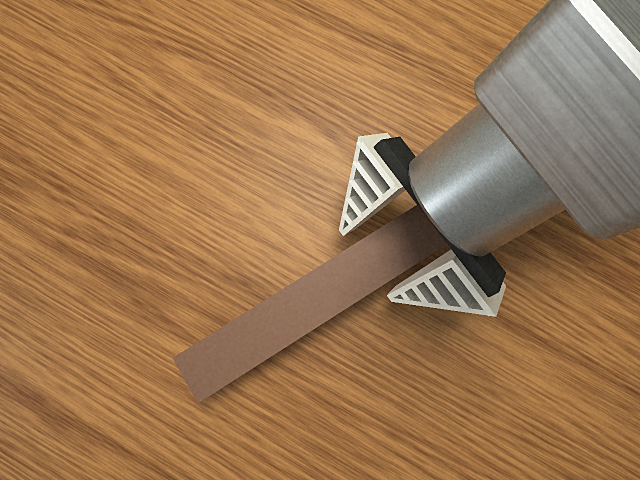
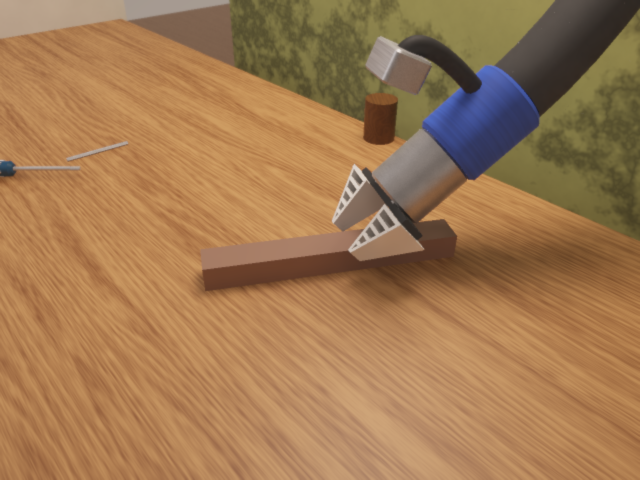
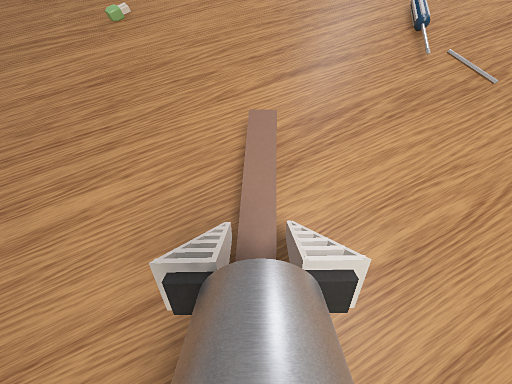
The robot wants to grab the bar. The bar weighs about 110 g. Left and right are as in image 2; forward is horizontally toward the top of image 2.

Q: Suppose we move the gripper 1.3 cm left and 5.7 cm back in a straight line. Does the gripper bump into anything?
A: Yes.
